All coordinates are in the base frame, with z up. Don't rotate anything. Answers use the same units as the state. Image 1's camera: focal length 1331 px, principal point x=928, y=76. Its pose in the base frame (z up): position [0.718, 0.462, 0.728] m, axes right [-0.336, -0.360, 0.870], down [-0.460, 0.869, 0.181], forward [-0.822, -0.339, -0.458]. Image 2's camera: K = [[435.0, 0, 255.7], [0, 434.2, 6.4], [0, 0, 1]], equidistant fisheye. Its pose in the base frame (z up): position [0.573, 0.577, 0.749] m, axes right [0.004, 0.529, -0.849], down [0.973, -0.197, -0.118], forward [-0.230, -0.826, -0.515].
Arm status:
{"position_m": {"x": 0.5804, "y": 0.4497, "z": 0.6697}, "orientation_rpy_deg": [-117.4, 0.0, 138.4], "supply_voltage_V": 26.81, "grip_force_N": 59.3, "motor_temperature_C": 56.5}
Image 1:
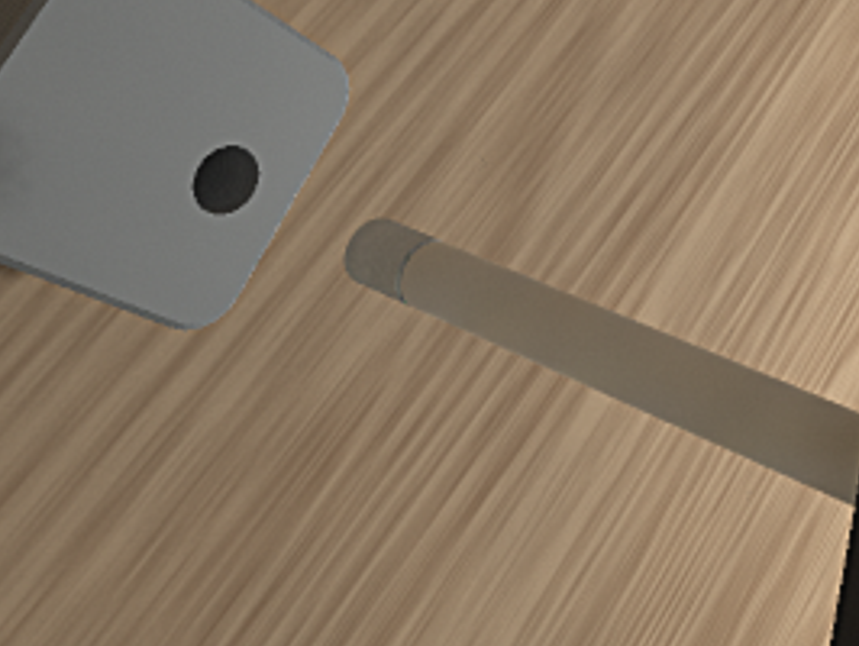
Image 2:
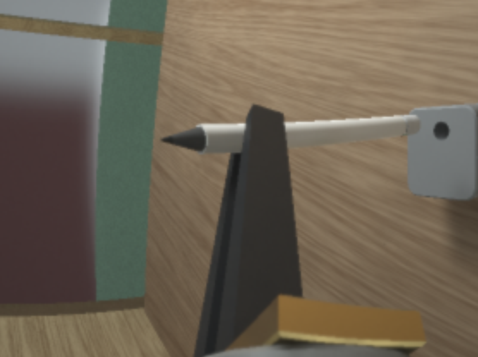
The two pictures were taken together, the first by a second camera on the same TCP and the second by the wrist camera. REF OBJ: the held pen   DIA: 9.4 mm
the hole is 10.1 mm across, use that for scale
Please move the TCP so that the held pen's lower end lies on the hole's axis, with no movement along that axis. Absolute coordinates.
{"x": 0.5858, "y": 0.4479, "z": 0.6697}
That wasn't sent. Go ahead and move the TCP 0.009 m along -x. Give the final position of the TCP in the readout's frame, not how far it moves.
{"x": 0.5714, "y": 0.4497, "z": 0.6697}
